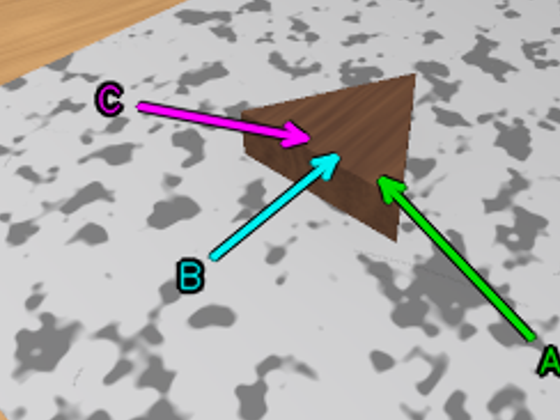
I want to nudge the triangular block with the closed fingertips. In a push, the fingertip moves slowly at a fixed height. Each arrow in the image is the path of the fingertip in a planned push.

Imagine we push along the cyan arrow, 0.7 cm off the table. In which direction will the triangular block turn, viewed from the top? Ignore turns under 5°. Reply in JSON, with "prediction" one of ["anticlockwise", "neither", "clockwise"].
{"prediction": "neither"}
